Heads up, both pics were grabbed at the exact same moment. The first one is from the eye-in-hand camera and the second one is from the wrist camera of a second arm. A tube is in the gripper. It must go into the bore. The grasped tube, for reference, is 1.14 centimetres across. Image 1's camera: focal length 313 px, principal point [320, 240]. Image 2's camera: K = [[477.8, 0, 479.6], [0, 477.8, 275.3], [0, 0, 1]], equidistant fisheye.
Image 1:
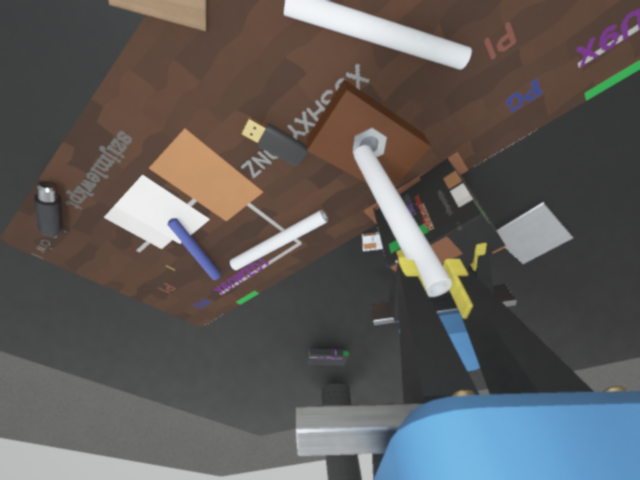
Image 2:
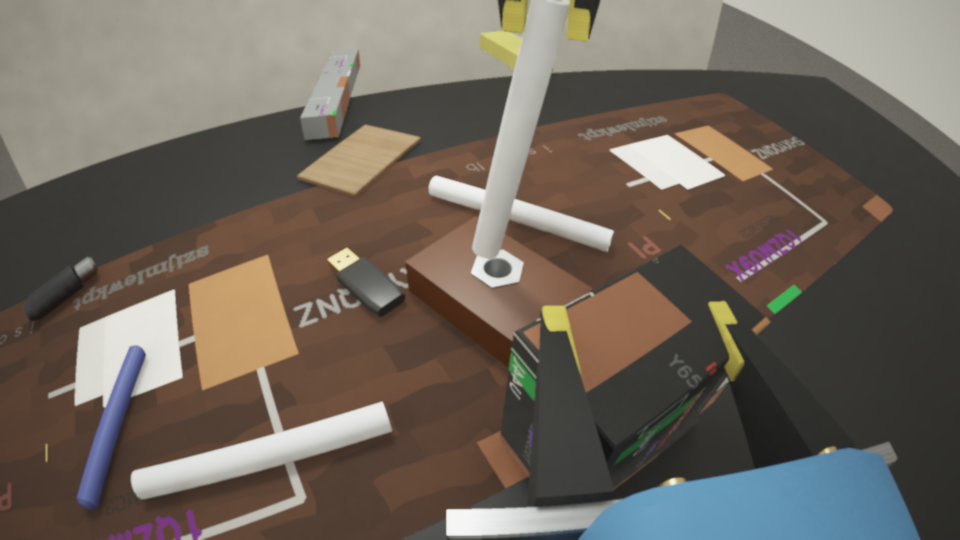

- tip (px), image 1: [363, 153]
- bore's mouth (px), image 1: [369, 145]
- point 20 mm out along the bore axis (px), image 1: [374, 162]
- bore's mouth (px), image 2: [497, 267]
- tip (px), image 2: [485, 249]
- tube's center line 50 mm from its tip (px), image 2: [512, 147]
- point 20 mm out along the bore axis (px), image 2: [500, 231]
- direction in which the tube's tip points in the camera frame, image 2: [-0.18, 0.67, 0.72]
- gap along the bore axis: 0.010 m
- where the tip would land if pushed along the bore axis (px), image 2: [485, 266]
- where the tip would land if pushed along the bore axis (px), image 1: [361, 145]

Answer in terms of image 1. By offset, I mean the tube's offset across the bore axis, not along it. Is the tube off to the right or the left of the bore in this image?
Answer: The left

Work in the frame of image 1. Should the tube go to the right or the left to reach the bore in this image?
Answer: The right

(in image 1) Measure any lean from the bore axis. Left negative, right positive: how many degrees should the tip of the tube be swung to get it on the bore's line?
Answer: 8°

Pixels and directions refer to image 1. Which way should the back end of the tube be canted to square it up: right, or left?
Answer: It should be canted left.

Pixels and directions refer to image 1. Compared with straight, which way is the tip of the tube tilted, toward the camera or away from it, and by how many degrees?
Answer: Toward the camera, 3°

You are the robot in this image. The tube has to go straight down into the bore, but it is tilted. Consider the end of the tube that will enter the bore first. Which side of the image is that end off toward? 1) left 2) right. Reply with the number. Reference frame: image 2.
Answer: 1
